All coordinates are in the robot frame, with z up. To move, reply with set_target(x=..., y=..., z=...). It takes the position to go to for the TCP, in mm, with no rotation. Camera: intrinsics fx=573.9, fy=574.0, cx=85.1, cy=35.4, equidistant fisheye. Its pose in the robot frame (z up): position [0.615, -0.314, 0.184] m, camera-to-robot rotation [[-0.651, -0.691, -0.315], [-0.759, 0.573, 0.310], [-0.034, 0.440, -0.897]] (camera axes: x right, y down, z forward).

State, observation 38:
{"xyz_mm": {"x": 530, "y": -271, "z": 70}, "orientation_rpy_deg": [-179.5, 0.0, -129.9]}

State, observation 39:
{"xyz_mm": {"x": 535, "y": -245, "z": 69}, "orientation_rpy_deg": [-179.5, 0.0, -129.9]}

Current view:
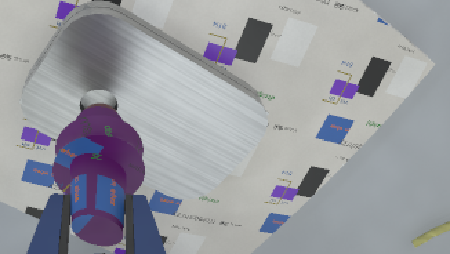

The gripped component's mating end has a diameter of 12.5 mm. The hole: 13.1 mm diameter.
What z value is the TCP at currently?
69
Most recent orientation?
[-179.5, 0.0, -129.9]
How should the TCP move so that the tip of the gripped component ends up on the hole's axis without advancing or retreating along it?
set_target(x=534, y=-243, z=69)
